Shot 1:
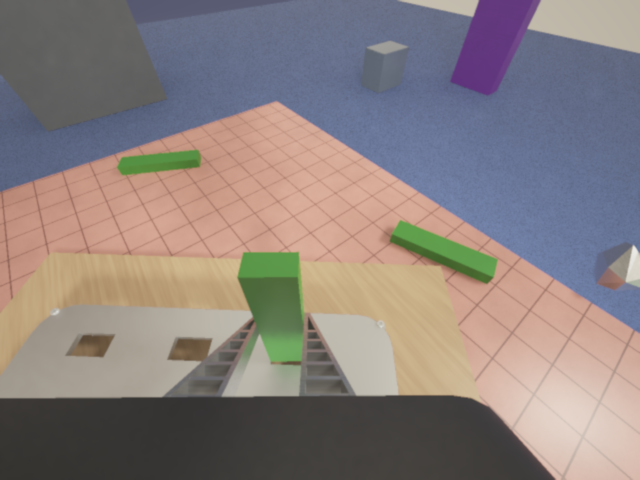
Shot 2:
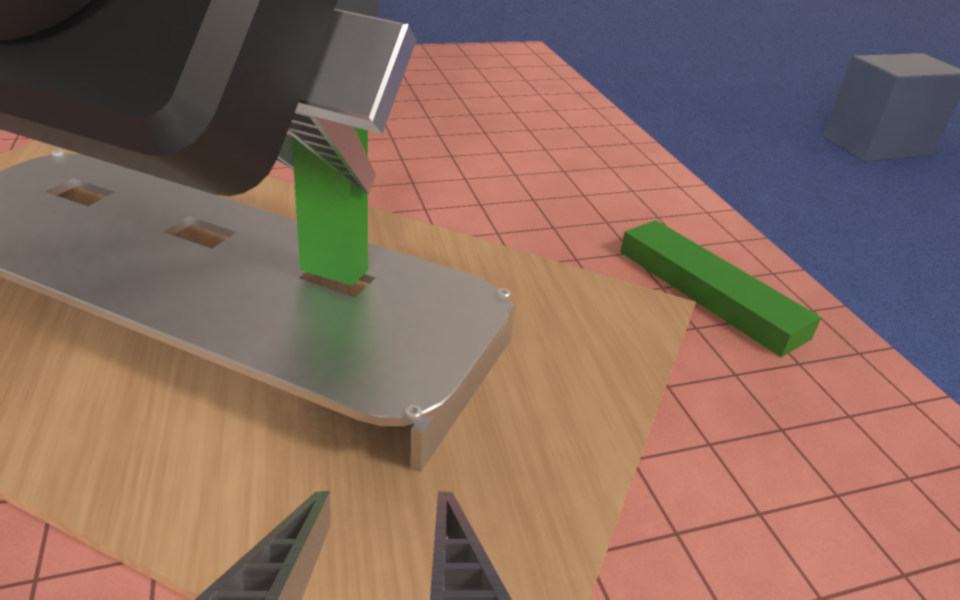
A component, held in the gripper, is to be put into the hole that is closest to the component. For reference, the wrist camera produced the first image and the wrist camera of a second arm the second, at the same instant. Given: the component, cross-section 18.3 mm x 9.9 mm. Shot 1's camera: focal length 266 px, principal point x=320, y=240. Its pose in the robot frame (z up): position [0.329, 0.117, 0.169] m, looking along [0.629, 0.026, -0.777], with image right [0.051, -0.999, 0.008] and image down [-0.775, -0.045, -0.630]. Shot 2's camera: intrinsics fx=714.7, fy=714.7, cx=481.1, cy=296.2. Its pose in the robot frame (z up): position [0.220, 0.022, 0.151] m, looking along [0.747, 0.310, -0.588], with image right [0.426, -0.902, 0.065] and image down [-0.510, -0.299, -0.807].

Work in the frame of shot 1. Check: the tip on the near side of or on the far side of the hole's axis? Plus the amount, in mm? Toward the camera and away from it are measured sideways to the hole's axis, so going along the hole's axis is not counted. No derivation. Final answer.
0 mm
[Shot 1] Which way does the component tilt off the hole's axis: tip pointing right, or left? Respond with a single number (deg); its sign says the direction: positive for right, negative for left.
-1
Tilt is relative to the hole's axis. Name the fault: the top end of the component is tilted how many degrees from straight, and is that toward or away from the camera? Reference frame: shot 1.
3 degrees away from the camera
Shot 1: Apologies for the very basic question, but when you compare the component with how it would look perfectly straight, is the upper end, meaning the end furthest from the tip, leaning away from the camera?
Yes
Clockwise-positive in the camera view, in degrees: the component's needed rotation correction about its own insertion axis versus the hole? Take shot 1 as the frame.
3°
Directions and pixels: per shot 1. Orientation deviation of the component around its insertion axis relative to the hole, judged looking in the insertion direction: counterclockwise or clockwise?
counterclockwise
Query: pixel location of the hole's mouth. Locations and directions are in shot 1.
x=291, y=352
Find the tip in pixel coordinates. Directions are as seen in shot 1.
x=289, y=351
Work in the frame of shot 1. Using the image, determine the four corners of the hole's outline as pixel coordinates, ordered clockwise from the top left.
x=273, y=340, x=311, y=341, x=310, y=365, x=270, y=364
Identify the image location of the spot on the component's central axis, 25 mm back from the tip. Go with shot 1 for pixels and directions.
x=284, y=331
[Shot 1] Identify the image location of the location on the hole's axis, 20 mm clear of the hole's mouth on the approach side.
x=288, y=340
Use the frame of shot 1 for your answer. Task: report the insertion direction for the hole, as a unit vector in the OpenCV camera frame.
[-0.01, 0.63, 0.78]
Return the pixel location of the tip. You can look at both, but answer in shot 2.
x=334, y=270
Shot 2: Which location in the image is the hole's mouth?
x=337, y=277
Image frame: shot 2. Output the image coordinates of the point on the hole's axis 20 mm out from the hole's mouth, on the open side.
x=333, y=222
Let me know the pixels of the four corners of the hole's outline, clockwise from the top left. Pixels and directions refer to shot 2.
x=298, y=278, x=321, y=259, x=376, y=277, x=355, y=297
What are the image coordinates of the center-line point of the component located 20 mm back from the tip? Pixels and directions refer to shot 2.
x=332, y=212
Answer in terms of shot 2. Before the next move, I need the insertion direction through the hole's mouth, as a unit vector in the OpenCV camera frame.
[-0.07, 0.81, 0.59]
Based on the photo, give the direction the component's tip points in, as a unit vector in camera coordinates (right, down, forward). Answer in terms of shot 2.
[-0.08, 0.83, 0.54]
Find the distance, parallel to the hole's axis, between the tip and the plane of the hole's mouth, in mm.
3 mm
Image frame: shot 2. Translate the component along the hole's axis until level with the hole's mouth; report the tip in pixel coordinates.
x=334, y=277
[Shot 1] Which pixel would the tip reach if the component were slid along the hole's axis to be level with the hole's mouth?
x=289, y=352
